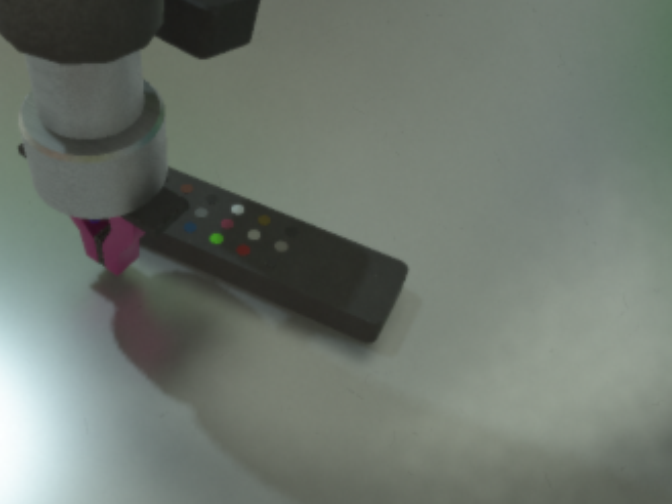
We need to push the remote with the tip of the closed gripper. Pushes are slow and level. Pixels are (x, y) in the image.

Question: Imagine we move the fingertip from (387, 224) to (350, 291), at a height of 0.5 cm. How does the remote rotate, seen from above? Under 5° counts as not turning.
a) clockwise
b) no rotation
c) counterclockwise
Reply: a
